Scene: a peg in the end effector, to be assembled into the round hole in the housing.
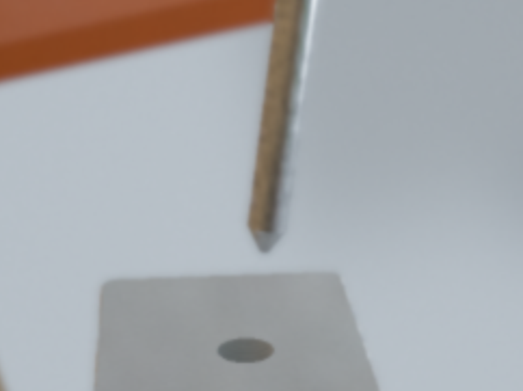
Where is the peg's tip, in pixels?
(264, 252)
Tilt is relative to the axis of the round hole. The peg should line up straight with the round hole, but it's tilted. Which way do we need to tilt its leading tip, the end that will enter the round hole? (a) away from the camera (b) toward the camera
a
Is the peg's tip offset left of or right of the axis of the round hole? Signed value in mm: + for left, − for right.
-2.0
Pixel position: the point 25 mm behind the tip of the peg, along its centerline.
(296, 12)
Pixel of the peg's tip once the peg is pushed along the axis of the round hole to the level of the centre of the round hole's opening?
(264, 342)
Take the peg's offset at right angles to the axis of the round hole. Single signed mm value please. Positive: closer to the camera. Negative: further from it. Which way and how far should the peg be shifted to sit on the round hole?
2.0
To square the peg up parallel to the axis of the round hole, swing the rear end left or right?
left
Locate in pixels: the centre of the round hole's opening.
(245, 350)
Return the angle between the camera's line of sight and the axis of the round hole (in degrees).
64 degrees
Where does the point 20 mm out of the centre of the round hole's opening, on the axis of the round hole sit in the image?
(244, 172)
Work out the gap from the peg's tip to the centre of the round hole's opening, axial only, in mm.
10.5 mm
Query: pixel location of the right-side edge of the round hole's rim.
(274, 350)
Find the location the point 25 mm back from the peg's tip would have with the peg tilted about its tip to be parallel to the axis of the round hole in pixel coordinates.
(263, 15)
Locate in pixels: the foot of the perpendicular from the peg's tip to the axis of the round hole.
(244, 259)
